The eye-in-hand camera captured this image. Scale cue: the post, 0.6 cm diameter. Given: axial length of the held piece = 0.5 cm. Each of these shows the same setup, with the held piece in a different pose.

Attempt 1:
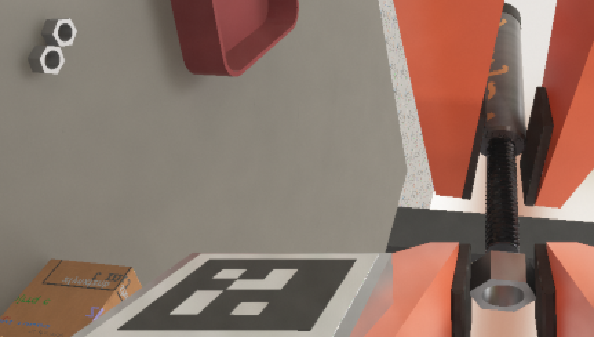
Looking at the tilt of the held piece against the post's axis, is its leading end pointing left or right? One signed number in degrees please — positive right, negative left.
0
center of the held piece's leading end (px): [502, 266]
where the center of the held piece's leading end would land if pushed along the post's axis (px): [502, 252]

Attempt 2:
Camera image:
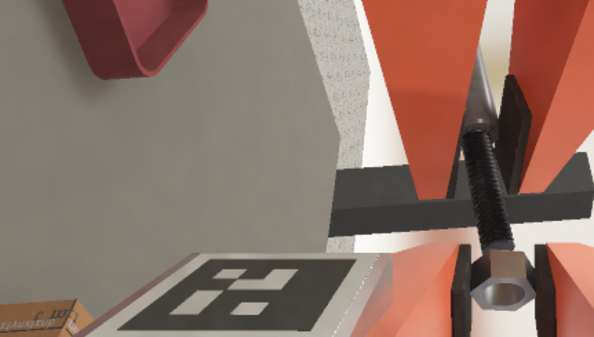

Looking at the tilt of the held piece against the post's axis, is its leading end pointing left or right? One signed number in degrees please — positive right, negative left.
7
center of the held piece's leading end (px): [501, 266]
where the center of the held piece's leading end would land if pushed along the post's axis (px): [498, 250]

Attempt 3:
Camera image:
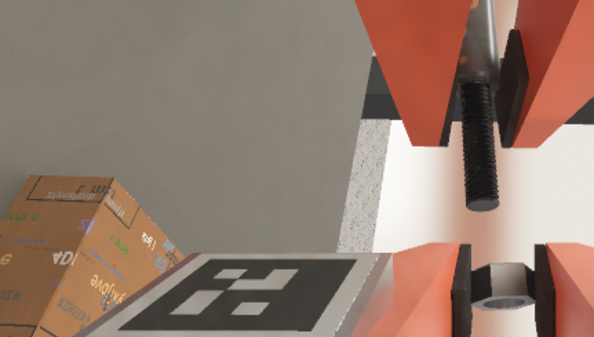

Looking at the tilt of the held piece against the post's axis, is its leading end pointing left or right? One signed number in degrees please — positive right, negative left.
0
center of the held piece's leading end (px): [501, 270]
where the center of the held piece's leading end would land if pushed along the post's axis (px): [496, 208]

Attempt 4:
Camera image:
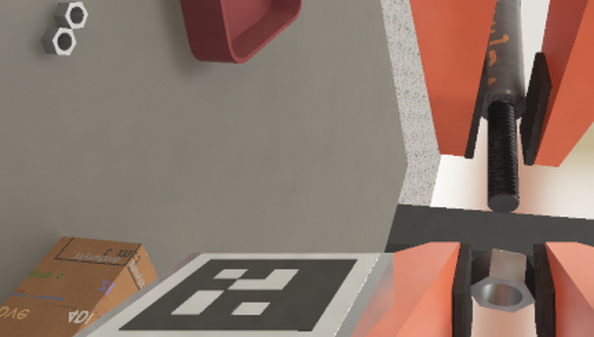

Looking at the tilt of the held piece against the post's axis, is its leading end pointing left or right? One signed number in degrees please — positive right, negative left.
6
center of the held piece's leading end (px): [504, 266]
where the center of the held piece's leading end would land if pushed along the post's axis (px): [503, 208]

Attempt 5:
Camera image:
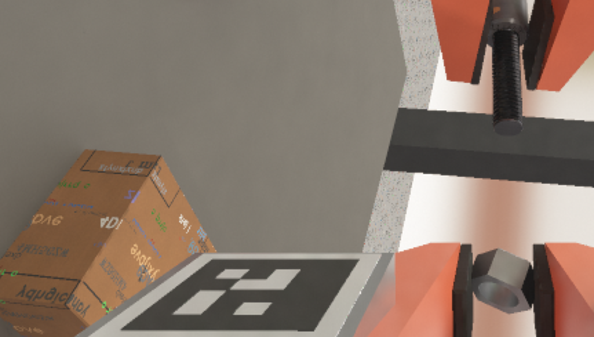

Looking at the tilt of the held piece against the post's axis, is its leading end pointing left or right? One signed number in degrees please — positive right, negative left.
20
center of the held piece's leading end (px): [508, 267]
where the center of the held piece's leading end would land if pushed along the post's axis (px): [505, 131]

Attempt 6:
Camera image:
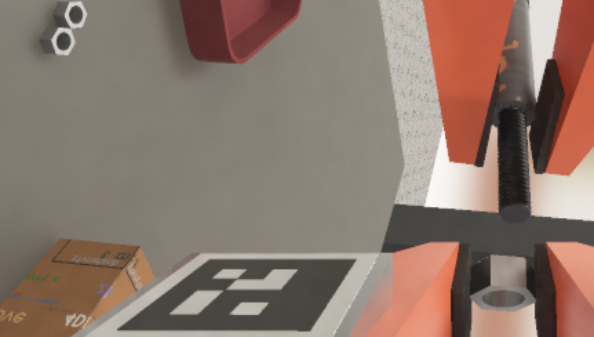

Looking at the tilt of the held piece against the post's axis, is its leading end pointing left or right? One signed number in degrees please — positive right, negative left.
0
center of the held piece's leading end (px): [502, 268]
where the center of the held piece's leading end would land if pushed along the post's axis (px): [502, 217]

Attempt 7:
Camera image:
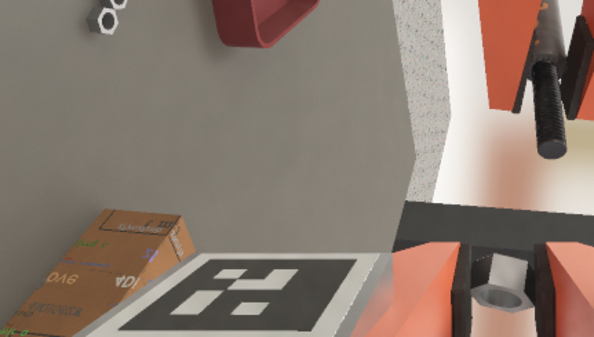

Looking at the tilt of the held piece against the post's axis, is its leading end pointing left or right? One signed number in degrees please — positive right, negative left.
10
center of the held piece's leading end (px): [505, 268]
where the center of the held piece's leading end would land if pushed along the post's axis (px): [503, 152]
